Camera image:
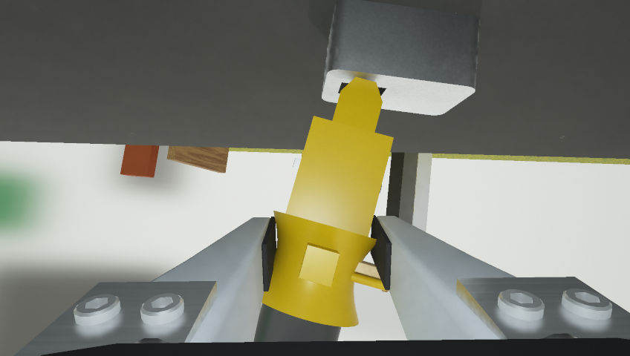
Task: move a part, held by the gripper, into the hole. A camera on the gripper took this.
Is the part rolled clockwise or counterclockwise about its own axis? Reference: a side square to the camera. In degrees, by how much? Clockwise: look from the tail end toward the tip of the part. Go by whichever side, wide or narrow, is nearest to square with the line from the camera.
clockwise, 2°
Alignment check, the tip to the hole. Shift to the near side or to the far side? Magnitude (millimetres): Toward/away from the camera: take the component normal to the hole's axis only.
far side, 9.3 mm
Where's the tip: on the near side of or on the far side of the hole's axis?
near side
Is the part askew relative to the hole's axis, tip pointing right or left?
right
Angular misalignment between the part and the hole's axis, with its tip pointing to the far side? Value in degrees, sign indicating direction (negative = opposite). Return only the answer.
2
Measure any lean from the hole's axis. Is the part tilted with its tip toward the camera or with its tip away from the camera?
It's tilted 2° with its tip away from the camera.
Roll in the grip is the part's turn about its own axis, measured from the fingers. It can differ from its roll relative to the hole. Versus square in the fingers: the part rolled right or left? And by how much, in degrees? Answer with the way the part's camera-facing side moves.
0°
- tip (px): (364, 82)
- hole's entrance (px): (361, 90)
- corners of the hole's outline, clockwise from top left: (341, 82), (386, 88), (379, 98), (337, 93)
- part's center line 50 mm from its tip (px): (322, 237)
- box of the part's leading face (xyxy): [354, 76, 376, 87]
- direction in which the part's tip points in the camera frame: [0.27, -0.95, 0.12]
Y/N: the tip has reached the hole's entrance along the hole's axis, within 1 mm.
yes
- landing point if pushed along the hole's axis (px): (365, 80)
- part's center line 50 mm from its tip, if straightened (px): (348, 242)
